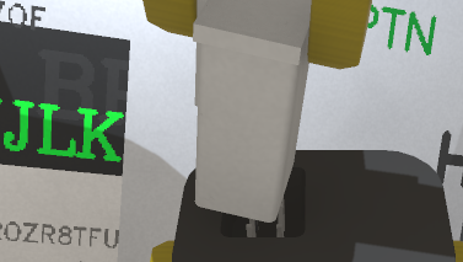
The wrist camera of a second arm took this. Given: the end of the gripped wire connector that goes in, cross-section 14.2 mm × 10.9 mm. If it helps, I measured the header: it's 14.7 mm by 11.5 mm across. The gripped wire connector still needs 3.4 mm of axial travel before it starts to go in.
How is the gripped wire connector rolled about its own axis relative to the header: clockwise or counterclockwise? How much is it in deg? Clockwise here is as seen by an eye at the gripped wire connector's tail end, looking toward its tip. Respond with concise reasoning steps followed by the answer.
Across its tip, its midline runs from (207, 173) to (285, 191)
Matched to the header, that would run from (206, 178) to (285, 187)
So it's rolled about 10° clockwise
Answer: Clockwise, 10°
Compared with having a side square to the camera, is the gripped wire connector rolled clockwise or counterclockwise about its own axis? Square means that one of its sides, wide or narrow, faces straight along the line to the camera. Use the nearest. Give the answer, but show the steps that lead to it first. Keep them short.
Across its tip, its midline runs from (207, 173) to (285, 191)
Square to the camera, that would run from (206, 178) to (285, 187)
So it's rolled about 10° clockwise
Answer: Clockwise
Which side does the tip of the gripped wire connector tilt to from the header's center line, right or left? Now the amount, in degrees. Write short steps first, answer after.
Tip at (246, 182)
20 mm back along its center line: (259, 50)
If it were straight, that would be at (234, 49)
The difference has a component of 24.8 px right
At about 8.63 px/mm, that's 24.8 / 8.63 = 2.9 mm
Its tail end leans asin(2.9 / 20) = 8° that way, so its tip points left
Answer: Left, 8°
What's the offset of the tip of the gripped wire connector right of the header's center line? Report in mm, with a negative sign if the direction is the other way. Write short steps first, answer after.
Tip at (246, 182), header at (264, 200)
Gap along the axis ≈ 3.4 mm
Pushed straight in, it lands at (247, 201)
Its miss has a component of 16.7 px left
Scale that way ≈ 7.13 px/mm
Offset = 16.7 / 7.13 = 2.3 mm
Answer: -2.3
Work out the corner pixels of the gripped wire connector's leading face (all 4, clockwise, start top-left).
(220, 143), (294, 160), (274, 225), (192, 207)
